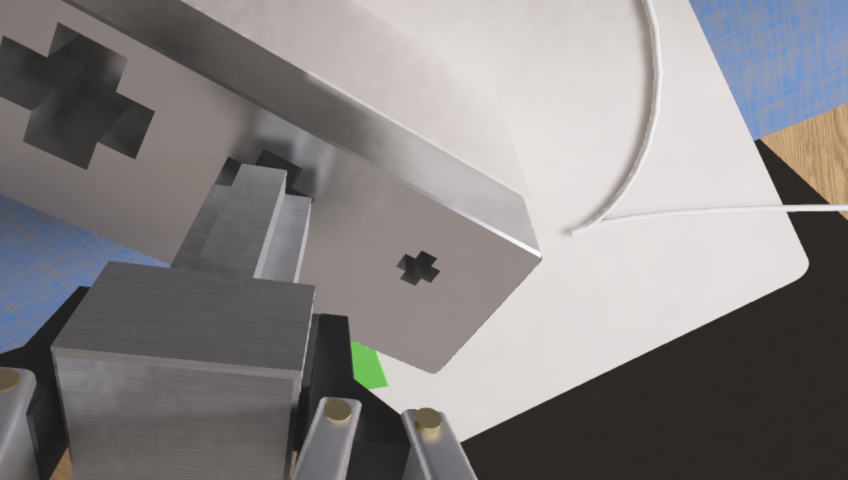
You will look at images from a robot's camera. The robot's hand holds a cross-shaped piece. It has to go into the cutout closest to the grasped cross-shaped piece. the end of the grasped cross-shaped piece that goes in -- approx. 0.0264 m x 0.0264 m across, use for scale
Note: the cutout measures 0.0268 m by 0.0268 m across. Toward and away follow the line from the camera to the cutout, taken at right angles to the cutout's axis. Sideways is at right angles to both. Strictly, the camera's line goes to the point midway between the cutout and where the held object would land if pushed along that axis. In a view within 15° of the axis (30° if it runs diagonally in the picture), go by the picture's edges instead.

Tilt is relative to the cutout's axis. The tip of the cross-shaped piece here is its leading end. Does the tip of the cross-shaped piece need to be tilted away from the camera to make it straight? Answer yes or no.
no

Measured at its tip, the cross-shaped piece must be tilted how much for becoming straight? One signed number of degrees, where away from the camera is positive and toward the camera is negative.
-3°

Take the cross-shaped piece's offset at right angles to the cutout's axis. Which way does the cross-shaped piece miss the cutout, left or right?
right

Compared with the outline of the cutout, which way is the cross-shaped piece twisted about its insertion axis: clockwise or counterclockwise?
It's twisted counterclockwise.

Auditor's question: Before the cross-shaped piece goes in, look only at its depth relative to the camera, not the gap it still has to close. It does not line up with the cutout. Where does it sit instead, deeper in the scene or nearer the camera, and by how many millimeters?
Nearer the camera, 0.9 mm

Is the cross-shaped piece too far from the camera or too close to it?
Too close to the camera, by 0.9 mm.

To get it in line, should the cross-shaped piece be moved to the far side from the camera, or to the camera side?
To the far side from the camera, 0.9 mm.
